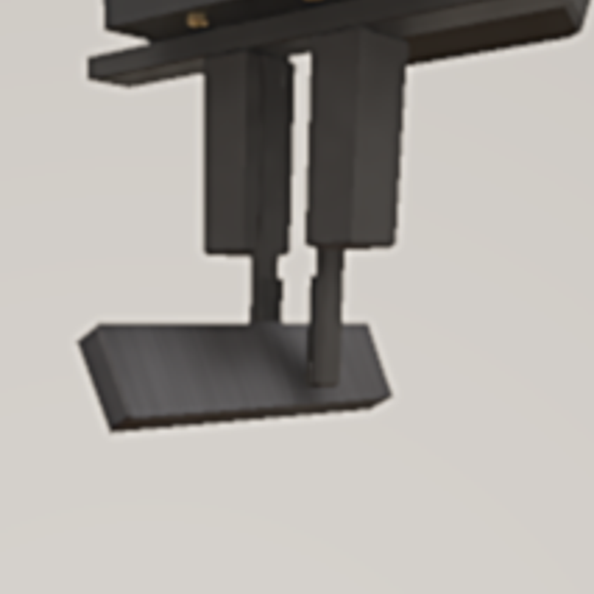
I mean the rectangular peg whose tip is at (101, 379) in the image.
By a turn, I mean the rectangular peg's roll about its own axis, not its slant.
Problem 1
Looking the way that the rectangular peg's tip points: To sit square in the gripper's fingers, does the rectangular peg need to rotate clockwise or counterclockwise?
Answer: counterclockwise
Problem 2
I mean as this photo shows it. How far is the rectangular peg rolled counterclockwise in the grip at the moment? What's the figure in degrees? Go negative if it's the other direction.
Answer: 27
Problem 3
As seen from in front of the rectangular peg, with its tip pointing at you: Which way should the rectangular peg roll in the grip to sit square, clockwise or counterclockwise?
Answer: clockwise
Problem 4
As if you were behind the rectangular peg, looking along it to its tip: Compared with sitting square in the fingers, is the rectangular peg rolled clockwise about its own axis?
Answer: yes
